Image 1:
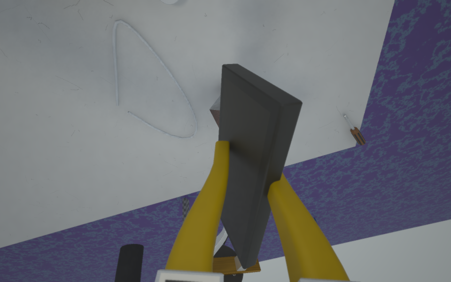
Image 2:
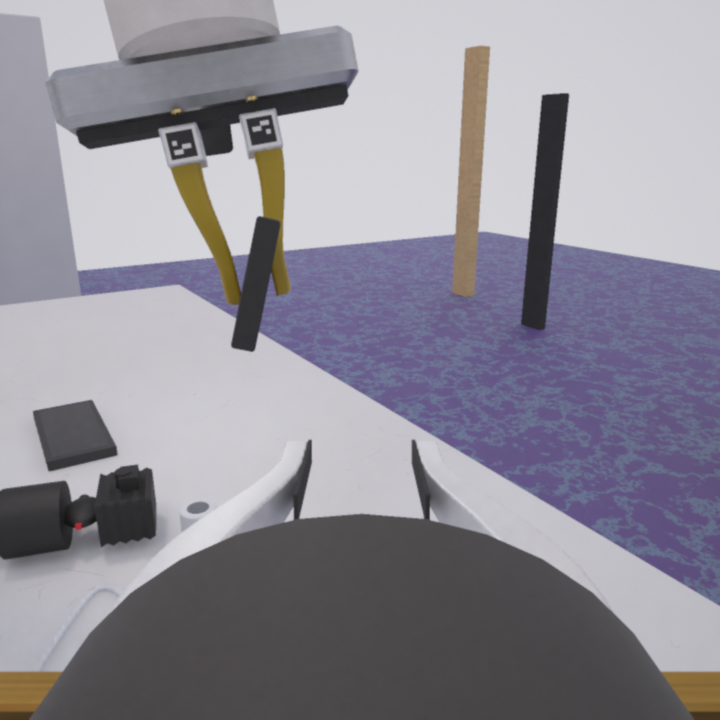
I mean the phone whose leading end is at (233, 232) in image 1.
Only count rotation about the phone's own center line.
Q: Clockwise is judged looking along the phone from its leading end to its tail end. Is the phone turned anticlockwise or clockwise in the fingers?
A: Clockwise
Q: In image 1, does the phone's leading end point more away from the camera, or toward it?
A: Away
